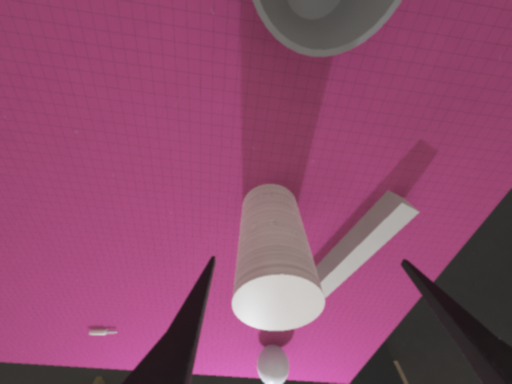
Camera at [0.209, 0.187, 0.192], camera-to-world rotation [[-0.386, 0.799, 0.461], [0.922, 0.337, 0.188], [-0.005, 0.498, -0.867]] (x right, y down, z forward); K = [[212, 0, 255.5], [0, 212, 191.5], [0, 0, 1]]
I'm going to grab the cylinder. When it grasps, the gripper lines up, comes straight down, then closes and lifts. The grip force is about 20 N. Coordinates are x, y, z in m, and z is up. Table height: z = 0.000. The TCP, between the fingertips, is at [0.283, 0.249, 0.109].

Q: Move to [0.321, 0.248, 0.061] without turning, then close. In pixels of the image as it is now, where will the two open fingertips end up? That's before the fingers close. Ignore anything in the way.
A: [209, 243] and [334, 246]

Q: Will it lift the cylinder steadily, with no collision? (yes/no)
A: yes
